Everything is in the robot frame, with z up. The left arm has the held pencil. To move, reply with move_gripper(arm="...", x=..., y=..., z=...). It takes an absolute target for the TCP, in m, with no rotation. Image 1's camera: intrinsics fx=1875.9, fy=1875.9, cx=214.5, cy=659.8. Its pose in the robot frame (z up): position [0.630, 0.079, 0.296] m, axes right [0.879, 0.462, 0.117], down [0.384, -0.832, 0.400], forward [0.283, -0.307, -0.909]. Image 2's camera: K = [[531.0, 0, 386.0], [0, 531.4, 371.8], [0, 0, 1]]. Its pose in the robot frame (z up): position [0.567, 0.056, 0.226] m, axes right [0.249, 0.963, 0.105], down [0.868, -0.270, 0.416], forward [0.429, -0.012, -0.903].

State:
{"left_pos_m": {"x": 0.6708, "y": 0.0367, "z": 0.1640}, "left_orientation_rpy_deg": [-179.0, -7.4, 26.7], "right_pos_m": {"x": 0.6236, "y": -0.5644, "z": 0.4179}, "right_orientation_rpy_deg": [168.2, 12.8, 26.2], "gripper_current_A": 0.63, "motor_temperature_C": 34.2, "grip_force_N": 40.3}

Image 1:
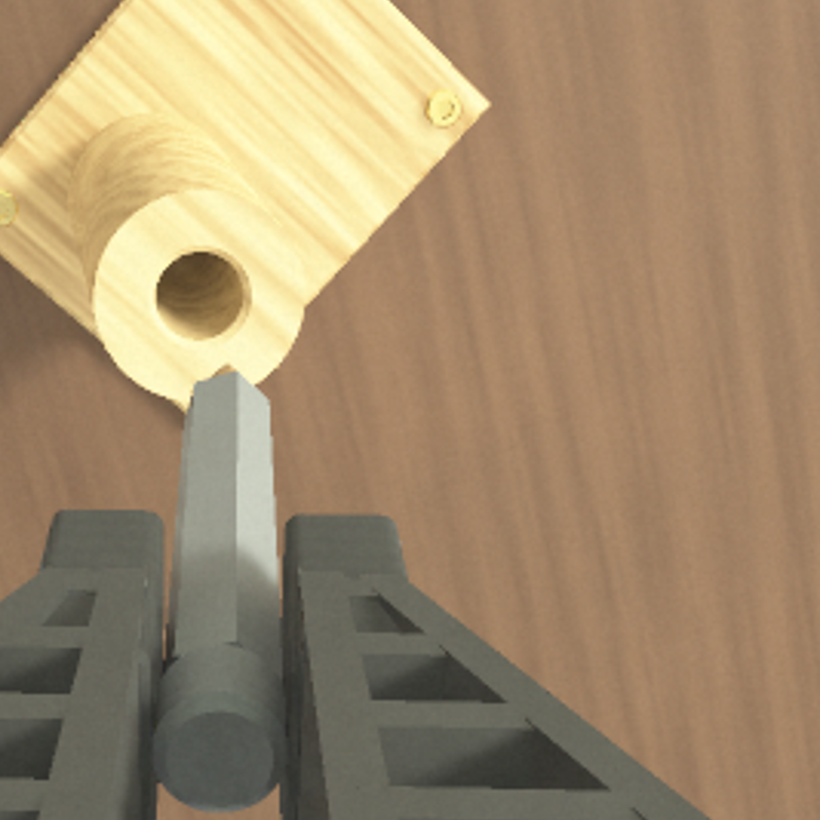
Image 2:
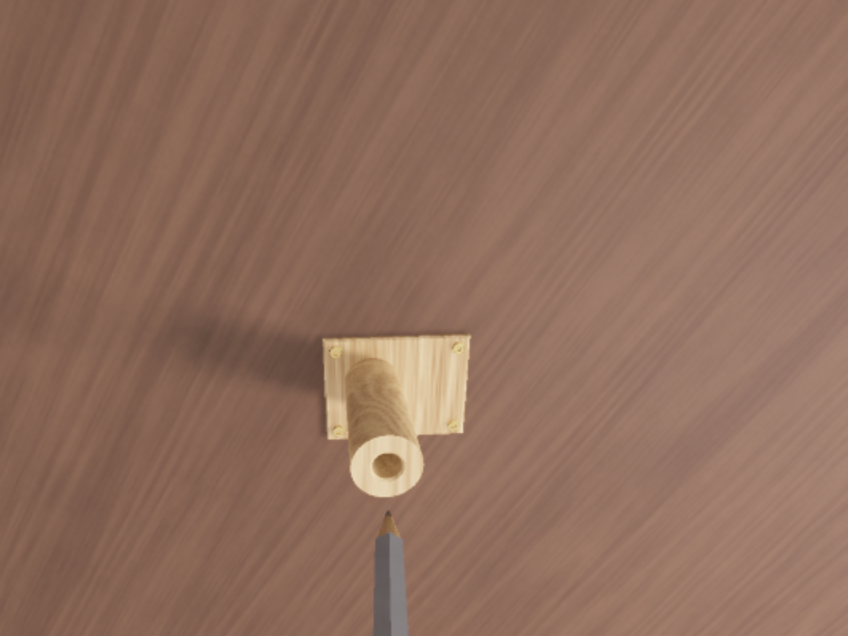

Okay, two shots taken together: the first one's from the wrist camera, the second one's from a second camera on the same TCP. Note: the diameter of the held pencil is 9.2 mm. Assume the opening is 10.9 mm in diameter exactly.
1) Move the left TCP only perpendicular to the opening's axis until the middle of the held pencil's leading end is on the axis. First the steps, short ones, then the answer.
Now at {"x": 0.6708, "y": 0.0367, "z": 0.1640}
Move by {"x": -0.0022, "y": 0.0025, "z": 0.0000}
x: 0.6708 - 0.0022 = 0.6686
y: 0.0367 + 0.0025 = 0.0392
z: 0.1640 + 0.0000 = 0.1640
=> move_gripper(arm="left", x=0.6686, y=0.0392, z=0.1640)
